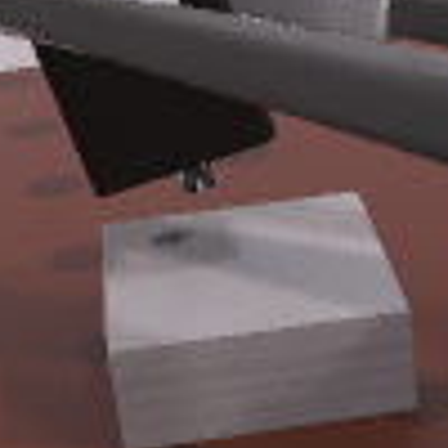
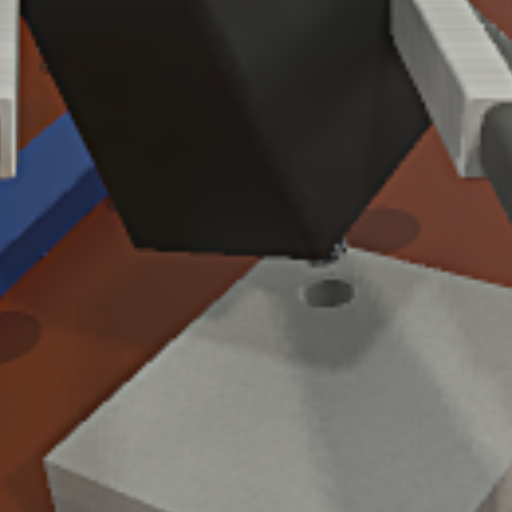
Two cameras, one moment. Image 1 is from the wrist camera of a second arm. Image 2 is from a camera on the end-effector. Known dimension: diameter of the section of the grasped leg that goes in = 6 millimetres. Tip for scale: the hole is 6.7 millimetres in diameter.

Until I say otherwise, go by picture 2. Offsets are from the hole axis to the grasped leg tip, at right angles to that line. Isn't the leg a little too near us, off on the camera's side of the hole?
Yes
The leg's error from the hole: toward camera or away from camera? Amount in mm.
Toward camera, 10.0 mm.
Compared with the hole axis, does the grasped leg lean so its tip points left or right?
Right
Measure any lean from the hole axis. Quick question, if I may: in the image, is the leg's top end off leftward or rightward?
It is off 15° leftward.
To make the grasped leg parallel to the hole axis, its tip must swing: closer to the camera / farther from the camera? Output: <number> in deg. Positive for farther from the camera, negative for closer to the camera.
1
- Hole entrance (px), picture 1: (170, 236)
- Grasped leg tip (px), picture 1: (201, 185)
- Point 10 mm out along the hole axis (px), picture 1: (162, 183)
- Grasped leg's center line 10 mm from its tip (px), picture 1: (181, 135)
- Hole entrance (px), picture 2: (327, 289)
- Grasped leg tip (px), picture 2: (325, 253)
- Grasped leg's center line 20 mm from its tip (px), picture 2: (259, 117)
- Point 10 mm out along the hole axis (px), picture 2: (316, 223)
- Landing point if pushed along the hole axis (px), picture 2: (339, 334)
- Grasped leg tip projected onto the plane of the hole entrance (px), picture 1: (210, 247)
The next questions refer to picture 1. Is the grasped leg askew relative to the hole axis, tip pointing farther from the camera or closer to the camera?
Farther
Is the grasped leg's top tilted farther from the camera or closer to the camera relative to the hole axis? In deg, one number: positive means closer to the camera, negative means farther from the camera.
8
